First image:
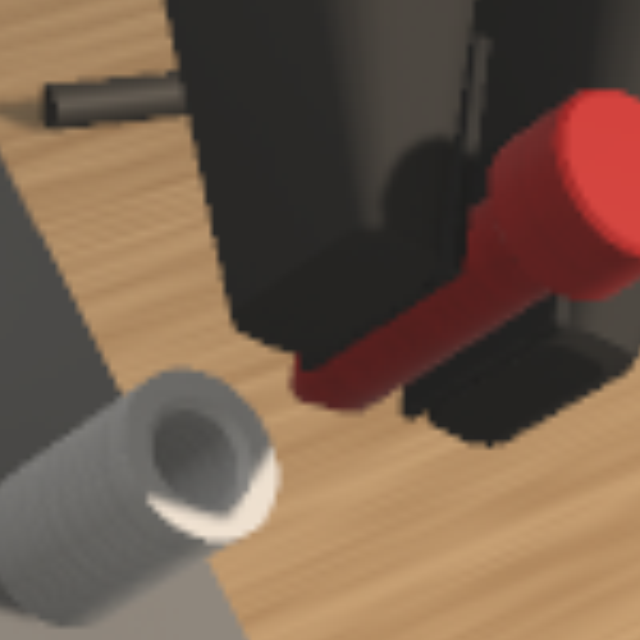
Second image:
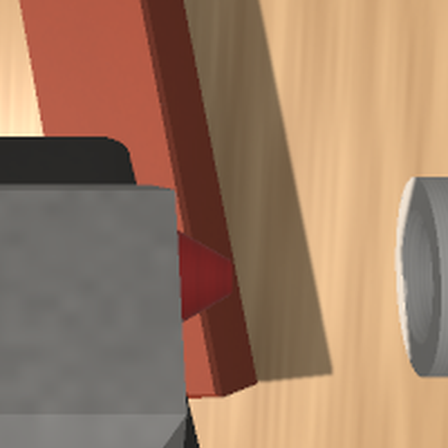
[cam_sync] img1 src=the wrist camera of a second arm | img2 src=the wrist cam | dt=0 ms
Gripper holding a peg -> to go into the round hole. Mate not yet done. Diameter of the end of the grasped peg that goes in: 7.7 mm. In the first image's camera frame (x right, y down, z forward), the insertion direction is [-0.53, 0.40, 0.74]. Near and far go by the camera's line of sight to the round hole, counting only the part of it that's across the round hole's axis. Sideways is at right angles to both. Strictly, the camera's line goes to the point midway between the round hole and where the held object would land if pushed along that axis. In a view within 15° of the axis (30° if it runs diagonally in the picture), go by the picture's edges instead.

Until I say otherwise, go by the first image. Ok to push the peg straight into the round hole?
Yes. It's lined up and straight, so slide it straight in.
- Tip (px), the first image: (303, 388)
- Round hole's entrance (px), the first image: (201, 453)
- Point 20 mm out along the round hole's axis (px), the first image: (353, 355)
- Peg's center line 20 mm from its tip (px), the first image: (467, 279)
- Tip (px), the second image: (230, 277)
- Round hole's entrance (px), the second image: (417, 276)
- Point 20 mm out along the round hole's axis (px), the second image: (140, 276)
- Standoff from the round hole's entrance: 13.5 mm
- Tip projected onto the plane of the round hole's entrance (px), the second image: (416, 277)
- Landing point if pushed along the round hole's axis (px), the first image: (202, 453)
